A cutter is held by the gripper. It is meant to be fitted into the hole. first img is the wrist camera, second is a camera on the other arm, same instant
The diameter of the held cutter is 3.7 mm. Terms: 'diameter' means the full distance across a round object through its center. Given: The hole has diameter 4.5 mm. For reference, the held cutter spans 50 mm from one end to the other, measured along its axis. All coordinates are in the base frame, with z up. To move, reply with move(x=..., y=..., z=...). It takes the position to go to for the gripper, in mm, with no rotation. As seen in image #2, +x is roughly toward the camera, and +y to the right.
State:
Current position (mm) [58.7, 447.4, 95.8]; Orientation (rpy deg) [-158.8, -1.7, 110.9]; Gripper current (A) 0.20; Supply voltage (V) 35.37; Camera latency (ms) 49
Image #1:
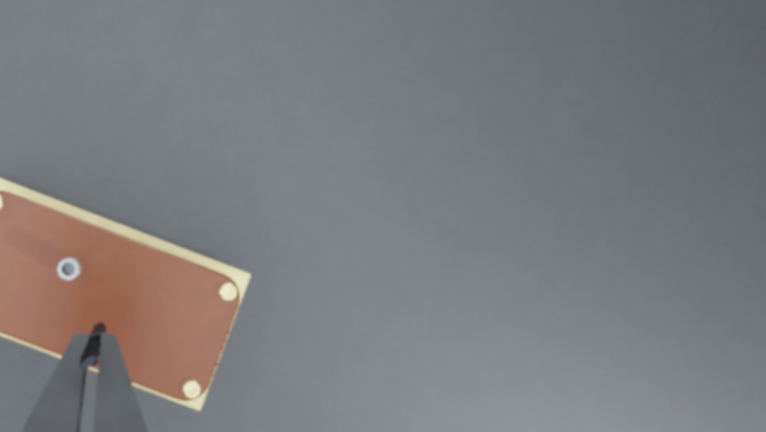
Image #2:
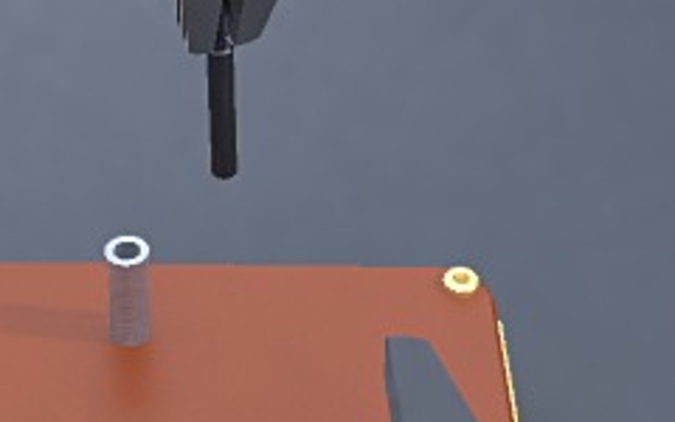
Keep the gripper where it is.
move(x=58.7, y=447.4, z=95.8)
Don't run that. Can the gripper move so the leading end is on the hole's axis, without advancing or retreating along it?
move(x=47.5, y=431.7, z=95.8)
